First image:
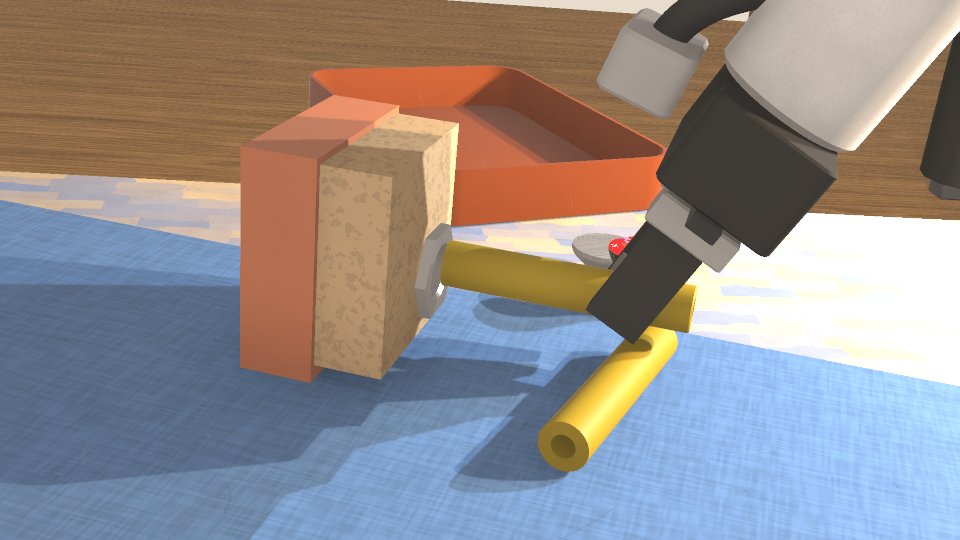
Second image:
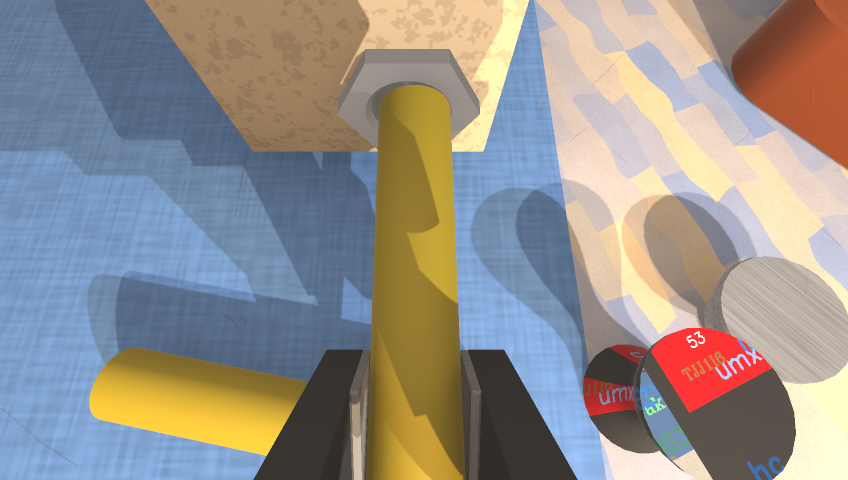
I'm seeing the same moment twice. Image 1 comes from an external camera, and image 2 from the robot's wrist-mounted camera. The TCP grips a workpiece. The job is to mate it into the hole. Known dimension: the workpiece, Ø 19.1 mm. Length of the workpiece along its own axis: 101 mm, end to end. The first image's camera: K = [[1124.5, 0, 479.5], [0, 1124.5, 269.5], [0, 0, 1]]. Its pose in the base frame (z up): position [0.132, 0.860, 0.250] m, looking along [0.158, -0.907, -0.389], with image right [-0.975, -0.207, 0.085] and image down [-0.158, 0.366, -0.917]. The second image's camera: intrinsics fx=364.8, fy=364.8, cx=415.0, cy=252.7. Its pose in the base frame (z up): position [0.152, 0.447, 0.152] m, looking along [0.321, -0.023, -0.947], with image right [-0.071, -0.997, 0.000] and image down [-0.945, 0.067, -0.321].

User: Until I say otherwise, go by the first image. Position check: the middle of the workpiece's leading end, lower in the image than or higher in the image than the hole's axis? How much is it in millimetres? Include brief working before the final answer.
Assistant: Tip at (447, 262), hole at (440, 271)
Gap along the axis ≈ 2.3 mm
Pushed straight in, it lands at (442, 261)
Its miss has a component of 10.0 px up in the image
Scale that way ≈ 2.43 px/mm
Offset = 10.0 / 2.43 = 4.1 mm
So: higher, 4.1 mm
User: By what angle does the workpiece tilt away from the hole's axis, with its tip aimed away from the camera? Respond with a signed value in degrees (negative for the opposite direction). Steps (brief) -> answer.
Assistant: If it were straight, the workpiece would be seen about 75° from end-on
It's seen about 76° from end-on
Its rear end leans 76 - 75 = 1° away from the camera, so its tip points towards the camera
So: -1
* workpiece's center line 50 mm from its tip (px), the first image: (566, 285)
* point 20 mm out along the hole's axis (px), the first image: (487, 280)
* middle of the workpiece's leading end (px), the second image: (414, 111)
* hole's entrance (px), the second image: (408, 114)
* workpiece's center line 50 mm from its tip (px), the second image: (415, 295)
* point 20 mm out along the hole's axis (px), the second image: (408, 177)
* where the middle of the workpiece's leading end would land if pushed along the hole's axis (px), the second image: (414, 104)
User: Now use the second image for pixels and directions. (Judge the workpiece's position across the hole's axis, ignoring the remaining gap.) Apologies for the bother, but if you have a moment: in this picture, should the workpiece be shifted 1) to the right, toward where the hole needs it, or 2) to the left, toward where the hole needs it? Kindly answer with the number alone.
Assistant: 2
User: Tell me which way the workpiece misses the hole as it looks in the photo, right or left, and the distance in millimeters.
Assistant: Right, 1.7 millimeters
